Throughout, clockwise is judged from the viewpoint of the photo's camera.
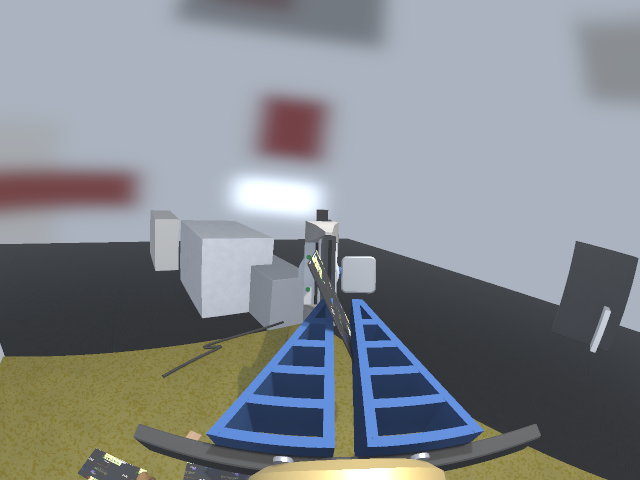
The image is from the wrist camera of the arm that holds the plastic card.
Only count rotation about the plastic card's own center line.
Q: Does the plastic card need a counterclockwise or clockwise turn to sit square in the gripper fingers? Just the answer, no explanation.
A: clockwise
